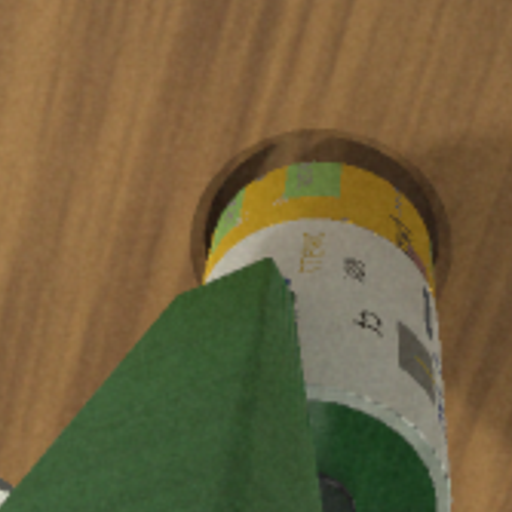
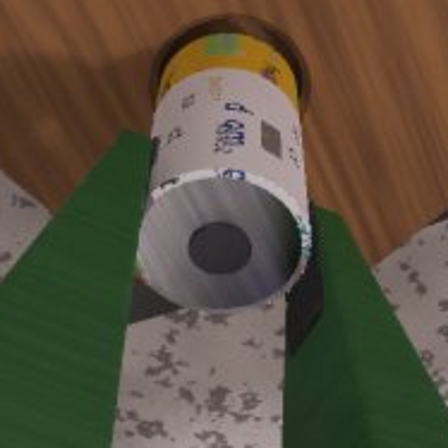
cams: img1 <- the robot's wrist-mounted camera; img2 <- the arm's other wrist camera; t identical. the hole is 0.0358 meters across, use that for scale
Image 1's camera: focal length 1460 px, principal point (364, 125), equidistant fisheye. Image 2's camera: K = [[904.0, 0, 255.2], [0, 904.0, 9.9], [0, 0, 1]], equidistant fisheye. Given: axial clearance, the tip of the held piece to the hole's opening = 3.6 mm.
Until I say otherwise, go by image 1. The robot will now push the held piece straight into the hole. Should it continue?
Yes. It's lined up and straight, so slide it straight in.
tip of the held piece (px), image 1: (321, 262)
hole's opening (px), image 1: (320, 250)
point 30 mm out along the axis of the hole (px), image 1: (312, 352)
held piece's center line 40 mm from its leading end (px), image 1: (311, 408)
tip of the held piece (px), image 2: (228, 96)
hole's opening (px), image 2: (229, 89)
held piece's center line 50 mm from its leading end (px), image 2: (221, 213)
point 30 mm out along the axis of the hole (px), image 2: (226, 150)
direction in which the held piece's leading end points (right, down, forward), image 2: [0.00, -0.36, 0.93]
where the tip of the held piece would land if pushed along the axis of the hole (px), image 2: (228, 89)
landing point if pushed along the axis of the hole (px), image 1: (322, 251)
